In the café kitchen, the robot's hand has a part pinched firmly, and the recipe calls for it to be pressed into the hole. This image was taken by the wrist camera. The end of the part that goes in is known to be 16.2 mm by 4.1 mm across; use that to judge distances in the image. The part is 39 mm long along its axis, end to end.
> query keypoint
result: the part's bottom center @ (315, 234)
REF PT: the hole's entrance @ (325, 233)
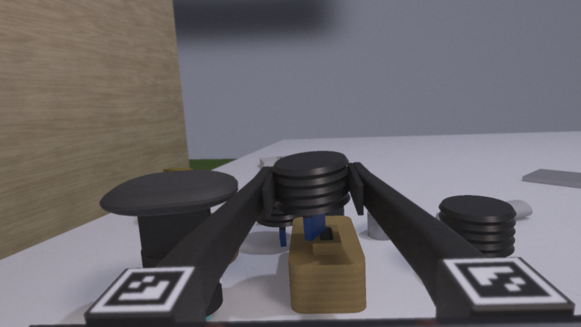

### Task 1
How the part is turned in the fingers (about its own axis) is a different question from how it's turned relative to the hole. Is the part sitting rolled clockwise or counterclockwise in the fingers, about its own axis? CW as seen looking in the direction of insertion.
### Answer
clockwise
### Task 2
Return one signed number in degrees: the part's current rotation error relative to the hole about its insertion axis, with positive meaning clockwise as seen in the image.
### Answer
30.0
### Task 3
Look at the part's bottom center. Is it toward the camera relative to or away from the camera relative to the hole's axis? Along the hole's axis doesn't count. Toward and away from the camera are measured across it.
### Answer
toward
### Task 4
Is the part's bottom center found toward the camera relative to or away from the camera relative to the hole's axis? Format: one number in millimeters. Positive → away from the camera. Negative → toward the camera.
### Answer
-2.6
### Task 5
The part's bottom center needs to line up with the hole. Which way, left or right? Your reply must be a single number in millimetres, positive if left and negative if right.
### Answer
-5.2
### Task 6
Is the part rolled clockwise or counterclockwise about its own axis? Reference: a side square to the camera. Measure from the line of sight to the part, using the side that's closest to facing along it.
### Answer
clockwise
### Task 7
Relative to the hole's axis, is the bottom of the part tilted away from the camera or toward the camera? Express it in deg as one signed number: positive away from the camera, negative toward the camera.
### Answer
+4.1
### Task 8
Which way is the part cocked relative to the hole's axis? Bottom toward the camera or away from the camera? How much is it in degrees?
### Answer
away, 4.1°
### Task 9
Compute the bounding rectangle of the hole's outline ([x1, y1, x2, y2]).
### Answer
[319, 227, 332, 240]
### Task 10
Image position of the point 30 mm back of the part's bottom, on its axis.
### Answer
(311, 176)
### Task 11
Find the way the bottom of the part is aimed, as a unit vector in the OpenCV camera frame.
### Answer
[0.08, 0.97, 0.23]
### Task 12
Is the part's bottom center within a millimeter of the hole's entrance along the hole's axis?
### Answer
yes
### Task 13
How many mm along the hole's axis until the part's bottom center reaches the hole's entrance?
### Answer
0.7 mm
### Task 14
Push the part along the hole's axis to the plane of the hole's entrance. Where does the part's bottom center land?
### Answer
(315, 235)
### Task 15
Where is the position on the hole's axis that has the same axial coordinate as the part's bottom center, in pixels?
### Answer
(325, 232)
